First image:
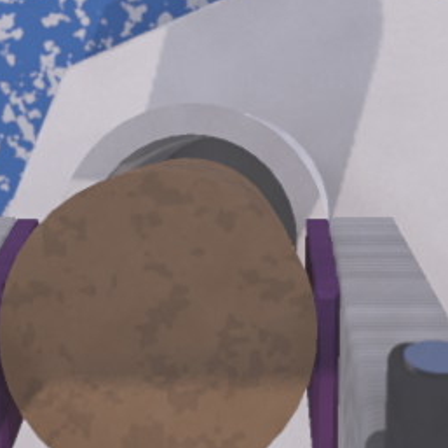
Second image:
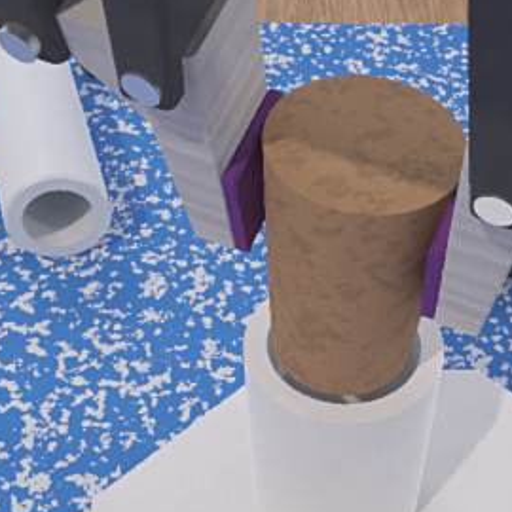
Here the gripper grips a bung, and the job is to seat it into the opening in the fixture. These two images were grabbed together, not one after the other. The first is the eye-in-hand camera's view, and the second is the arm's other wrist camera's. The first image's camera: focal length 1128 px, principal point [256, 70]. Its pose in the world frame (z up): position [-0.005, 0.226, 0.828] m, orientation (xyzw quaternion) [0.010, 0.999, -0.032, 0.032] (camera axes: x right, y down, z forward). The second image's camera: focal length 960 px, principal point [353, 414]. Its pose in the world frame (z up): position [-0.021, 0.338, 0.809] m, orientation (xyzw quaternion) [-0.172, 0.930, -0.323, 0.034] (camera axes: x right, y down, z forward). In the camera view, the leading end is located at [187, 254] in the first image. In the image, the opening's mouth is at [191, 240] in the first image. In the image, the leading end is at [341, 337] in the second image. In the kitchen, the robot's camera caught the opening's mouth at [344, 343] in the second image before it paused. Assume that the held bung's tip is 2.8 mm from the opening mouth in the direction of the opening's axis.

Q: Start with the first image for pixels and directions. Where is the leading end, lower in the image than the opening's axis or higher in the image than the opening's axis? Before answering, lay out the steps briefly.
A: Leading end at [187, 254], opening at [191, 240]
Gap along the axis ≈ 2.8 mm
Pushed straight in, it lands at [190, 252]
Its miss has a component of 11.4 px down in the image
Scale that way ≈ 8.46 px/mm
Offset = 11.4 / 8.46 = 1.3 mm
=> Lower
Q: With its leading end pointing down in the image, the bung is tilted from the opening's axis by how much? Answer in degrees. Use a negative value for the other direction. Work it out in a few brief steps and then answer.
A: Leading end at [187, 254]
30 mm back along its center line: [167, 306]
If it were straight, that would be at [146, 287]
The difference has a component of 18.3 px down in the image
At about 11.21 px/mm, that's 18.3 / 11.21 = 1.6 mm
Its tail end leans asin(1.6 / 30) = 3° that way, so its leading end points up in the image
=> -3
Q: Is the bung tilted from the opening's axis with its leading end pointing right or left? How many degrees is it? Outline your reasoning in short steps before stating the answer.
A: Leading end at [187, 254]
30 mm back along its center line: [167, 306]
If it were straight, that would be at [146, 287]
The difference has a component of 21.1 px right
At about 10.96 px/mm, that's 21.1 / 10.96 = 1.9 mm
Its tail end leans asin(1.9 / 30) = 4° that way, so its leading end points left
=> Left, 4°
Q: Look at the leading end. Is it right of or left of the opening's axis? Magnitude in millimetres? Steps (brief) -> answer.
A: Leading end at [187, 254], opening at [191, 240]
Gap along the axis ≈ 2.8 mm
Pushed straight in, it lands at [190, 252]
Its miss has a component of 0.7 px left
Scale that way ≈ 8.31 px/mm
Offset = 0.7 / 8.31 = 0.1 mm
=> Left, 0.1 mm
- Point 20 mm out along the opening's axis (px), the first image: [167, 258]
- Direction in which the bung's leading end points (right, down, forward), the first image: [0.00, 0.01, 1.00]
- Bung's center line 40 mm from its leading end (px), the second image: [366, 141]
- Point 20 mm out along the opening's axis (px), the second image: [349, 252]
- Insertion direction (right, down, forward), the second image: [-0.05, 0.61, 0.79]
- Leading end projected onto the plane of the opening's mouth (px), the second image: [340, 349]
